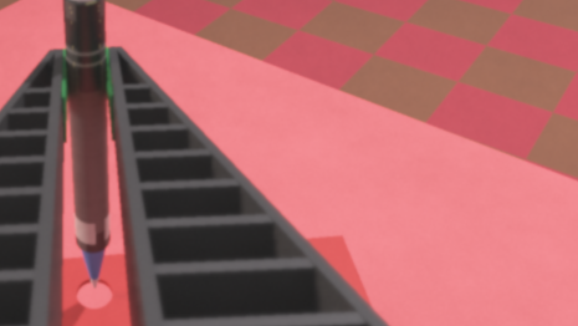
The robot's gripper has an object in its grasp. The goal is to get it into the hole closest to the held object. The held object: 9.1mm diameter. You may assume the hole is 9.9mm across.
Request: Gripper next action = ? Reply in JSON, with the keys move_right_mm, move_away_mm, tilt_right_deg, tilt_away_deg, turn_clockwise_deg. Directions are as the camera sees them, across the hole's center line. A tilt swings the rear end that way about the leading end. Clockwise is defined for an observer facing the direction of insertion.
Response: {"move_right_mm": -0.2, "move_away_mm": -0.1, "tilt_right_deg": 0, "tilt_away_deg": 0, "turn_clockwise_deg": 0}
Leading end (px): [94, 287]
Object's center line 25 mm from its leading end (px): [92, 224]
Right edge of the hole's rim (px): [112, 292]
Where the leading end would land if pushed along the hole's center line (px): [95, 292]
